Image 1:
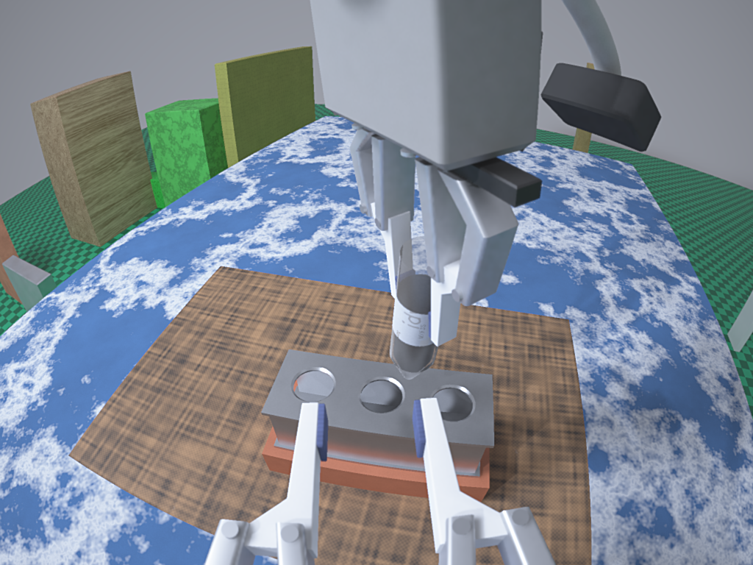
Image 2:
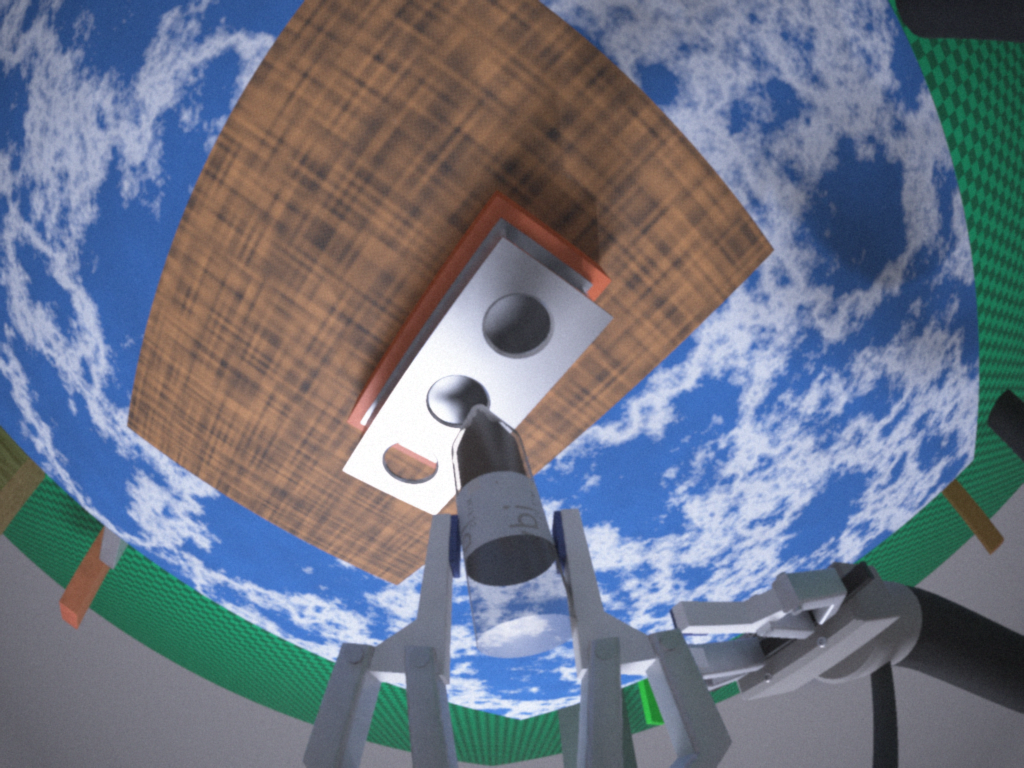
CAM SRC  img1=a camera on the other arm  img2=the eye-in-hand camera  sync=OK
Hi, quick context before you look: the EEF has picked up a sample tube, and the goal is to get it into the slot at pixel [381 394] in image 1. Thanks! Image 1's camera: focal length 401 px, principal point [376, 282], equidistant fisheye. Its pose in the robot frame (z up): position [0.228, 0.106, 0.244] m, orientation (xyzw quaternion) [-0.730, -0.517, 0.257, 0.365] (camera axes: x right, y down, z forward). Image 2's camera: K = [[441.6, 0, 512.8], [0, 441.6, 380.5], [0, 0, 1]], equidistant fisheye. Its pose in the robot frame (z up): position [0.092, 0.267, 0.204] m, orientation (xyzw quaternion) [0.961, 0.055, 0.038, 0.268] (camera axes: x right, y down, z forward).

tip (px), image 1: [408, 375]
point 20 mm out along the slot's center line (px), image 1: [382, 373]
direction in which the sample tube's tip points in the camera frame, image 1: [-0.04, 0.71, 0.71]
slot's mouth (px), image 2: [457, 402]
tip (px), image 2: [478, 411]
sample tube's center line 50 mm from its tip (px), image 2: [500, 514]
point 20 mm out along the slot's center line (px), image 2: [454, 431]
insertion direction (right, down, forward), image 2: [-0.04, -0.52, 0.85]
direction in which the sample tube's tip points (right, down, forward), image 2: [-0.18, -0.54, 0.82]
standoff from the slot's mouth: 23 mm
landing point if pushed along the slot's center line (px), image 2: [480, 379]
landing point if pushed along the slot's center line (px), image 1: [406, 399]
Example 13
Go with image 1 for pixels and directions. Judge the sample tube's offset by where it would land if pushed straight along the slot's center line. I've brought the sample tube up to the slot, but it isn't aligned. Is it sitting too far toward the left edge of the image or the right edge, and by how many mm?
The right edge, 15 mm
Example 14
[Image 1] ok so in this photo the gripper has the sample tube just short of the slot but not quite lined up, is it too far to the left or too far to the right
too far to the right
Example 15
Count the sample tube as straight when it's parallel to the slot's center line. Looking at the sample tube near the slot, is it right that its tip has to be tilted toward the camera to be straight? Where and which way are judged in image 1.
Yes
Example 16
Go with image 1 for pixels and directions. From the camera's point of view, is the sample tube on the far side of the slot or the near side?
The near side
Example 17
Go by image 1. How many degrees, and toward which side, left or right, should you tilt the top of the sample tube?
2 degrees, left
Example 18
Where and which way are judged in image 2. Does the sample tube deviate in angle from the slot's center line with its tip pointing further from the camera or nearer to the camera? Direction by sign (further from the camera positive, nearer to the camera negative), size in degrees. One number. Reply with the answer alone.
-1
